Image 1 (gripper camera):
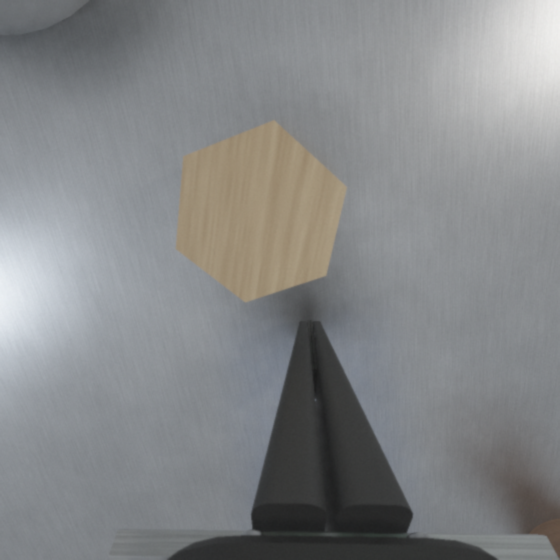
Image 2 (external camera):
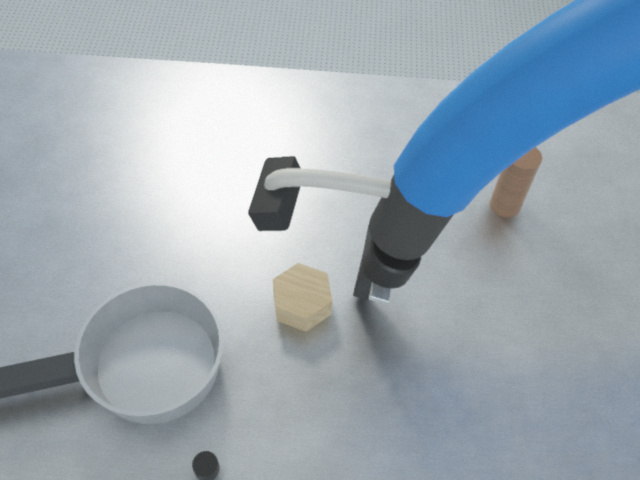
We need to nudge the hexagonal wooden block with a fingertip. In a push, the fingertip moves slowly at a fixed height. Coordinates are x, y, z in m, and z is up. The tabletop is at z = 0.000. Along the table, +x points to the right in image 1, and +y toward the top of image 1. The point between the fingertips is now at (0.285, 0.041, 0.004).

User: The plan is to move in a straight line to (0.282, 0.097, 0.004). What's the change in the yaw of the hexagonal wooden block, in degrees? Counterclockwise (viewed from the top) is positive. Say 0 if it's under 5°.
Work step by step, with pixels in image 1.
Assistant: The push goes from (309, 332) to (305, 202).
In image 1, it goes mostly up.
The center of mass is at (261, 213). Projected to the push's height, it's at (262, 209).
The push's line passes right of the center of mass.
Pushing up, right of the center of mass, turns it counterclockwise.
Answer: 33
